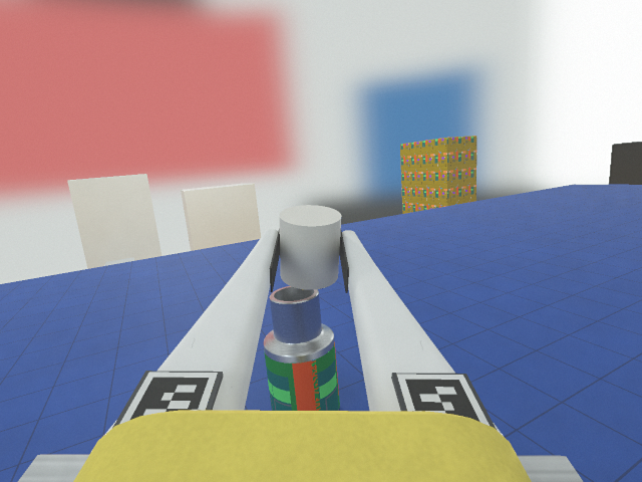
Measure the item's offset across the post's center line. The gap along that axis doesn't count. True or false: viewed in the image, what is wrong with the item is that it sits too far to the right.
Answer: True
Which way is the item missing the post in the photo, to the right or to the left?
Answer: It's missing it to the right.
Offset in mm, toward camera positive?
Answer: -5 mm
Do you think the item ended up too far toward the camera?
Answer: No
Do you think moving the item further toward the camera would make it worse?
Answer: No
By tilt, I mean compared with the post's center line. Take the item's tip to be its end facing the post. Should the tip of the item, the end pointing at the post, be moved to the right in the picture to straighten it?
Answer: Yes
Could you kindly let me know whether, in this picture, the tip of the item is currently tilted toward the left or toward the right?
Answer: The tip is tilted toward the left.
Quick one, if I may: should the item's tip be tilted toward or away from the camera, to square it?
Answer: Toward
